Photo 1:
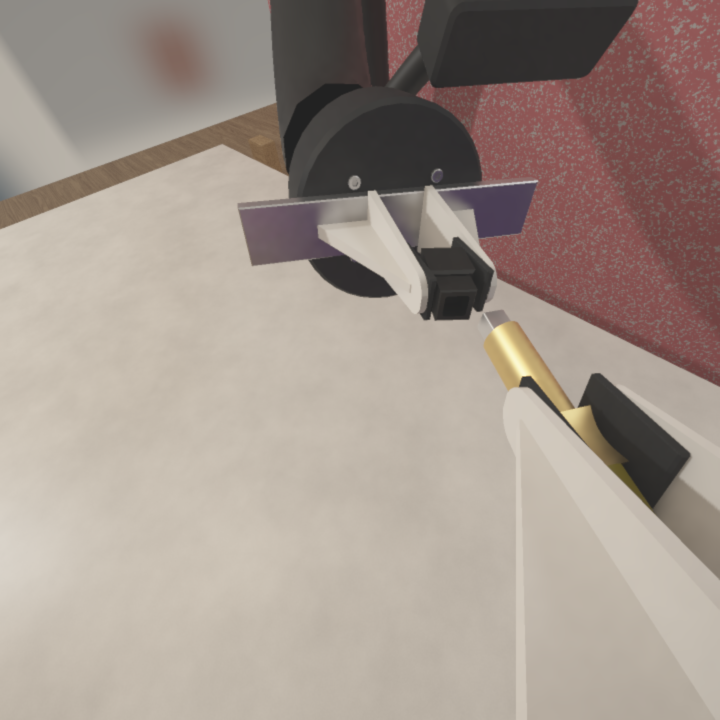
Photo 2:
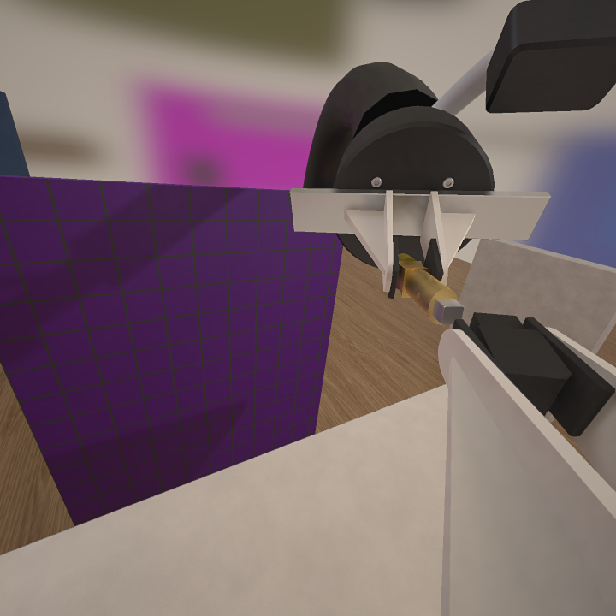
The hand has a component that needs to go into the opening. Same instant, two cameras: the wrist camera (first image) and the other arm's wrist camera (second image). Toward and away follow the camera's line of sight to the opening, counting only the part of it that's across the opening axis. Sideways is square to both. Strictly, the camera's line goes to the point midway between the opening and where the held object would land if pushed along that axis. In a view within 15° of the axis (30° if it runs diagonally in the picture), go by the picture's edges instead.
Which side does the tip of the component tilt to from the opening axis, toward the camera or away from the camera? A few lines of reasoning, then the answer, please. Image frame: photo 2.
Tip at [452, 315]
50 mm back along its center line: [403, 271]
If it were straight, that would be at [428, 252]
The difference has a component of 5.8 px away from the camera
At about 2.03 px/mm, that's 5.8 / 2.03 = 2.9 mm
Its rear end leans asin(2.9 / 50) = 3° that way, so its tip points toward the camera
Answer: Toward
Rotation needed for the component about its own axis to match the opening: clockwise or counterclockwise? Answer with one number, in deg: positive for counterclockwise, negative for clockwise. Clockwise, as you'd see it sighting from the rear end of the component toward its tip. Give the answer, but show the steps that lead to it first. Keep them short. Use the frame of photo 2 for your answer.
Across its tip, its midline runs from [450, 324] to [454, 306]
Matched to the opening, that would run from [450, 324] to [454, 306]
So it's rolled about 0°
Answer: 0
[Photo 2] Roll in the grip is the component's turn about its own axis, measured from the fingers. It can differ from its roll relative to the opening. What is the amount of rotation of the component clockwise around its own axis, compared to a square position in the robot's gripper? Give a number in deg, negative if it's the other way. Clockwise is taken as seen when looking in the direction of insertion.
+1
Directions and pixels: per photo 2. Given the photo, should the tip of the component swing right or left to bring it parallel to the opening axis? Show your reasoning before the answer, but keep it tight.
Tip at [452, 315]
50 mm back along its center line: [403, 271]
If it were straight, that would be at [428, 252]
The difference has a component of 30.5 px left
At about 2.39 px/mm, that's 30.5 / 2.39 = 12.8 mm
Its rear end leans asin(12.8 / 50) = 15° that way, so its tip points right
Answer: Left
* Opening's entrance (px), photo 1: [455, 306]
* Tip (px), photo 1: [489, 318]
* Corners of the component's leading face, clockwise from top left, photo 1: [483, 312], [503, 308], [496, 323], [476, 327]
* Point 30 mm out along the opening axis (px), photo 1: [488, 383]
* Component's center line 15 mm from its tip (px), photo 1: [516, 361]
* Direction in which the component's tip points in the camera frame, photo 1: [-0.23, -0.79, 0.56]
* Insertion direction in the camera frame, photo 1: [-0.05, -0.69, 0.72]
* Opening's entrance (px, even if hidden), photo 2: [488, 328]
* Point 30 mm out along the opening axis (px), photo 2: [462, 279]
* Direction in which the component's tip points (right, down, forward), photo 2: [0.00, 0.38, -0.93]
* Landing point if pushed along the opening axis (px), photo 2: [456, 326]
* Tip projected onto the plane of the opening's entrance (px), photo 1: [483, 306]
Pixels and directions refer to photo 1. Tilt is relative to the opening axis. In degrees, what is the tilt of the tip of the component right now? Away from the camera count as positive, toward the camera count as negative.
-15°
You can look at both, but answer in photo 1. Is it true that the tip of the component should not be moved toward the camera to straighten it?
Yes
